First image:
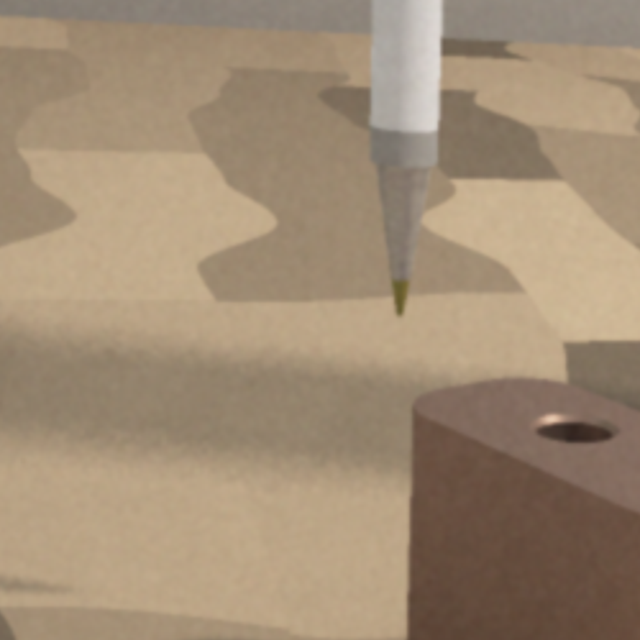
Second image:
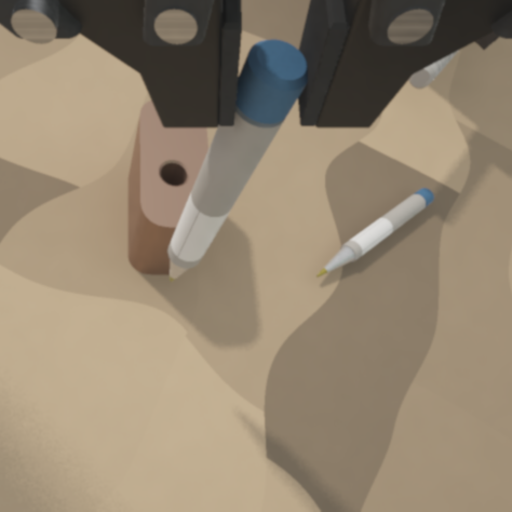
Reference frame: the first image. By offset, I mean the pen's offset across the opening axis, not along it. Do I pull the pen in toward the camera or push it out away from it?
Pull it in toward the camera, 35.8 mm.
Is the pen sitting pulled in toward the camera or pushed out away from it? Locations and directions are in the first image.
Pushed out away from the camera, 35.8 mm.
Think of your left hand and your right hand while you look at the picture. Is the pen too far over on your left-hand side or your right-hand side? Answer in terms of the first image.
It's too far over on the left-hand side.
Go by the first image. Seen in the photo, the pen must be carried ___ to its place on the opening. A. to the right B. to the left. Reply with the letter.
A
